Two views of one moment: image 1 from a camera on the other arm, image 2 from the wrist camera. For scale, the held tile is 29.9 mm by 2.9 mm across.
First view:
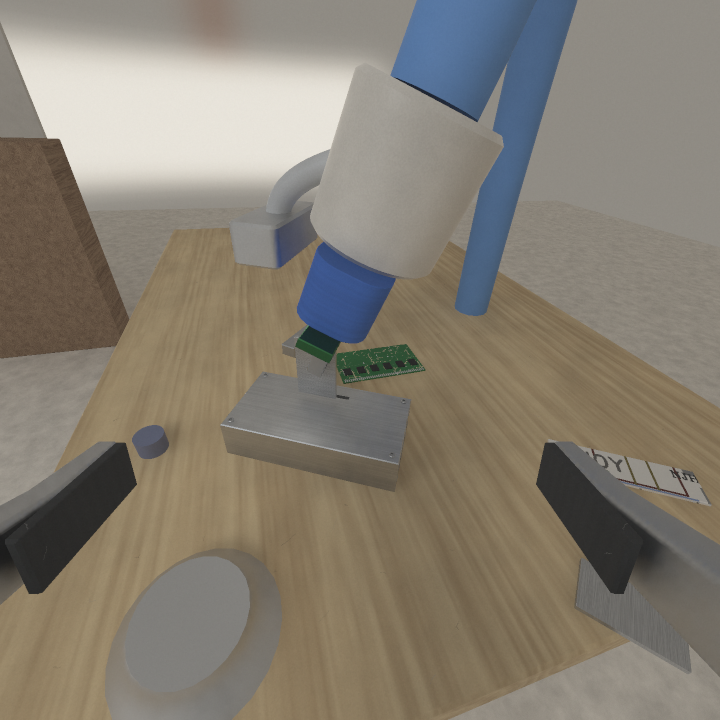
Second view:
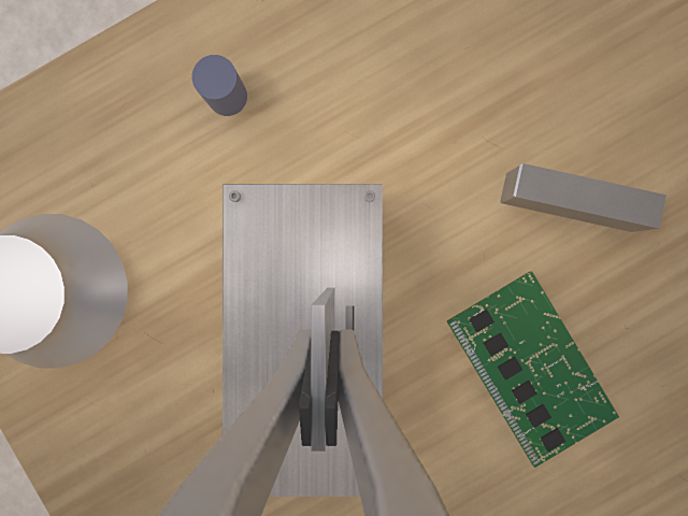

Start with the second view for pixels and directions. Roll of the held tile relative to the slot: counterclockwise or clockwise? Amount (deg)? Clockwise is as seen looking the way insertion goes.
0 deg

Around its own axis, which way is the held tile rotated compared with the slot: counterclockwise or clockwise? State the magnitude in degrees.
0 deg

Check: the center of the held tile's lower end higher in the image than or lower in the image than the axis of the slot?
Higher

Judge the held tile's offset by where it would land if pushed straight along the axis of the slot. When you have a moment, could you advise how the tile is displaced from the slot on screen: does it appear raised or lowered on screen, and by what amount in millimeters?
Raised, 8.0 mm
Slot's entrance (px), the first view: (330, 394)
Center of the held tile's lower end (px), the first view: (317, 394)
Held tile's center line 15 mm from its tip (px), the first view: (316, 379)
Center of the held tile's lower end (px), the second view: (330, 325)
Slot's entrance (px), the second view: (349, 343)
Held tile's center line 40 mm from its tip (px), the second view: (322, 361)
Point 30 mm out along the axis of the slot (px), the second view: (351, 371)
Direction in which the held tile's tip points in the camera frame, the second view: [0.00, 0.00, 1.00]
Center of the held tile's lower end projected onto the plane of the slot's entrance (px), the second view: (331, 323)
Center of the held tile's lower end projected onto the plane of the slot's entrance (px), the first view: (317, 399)
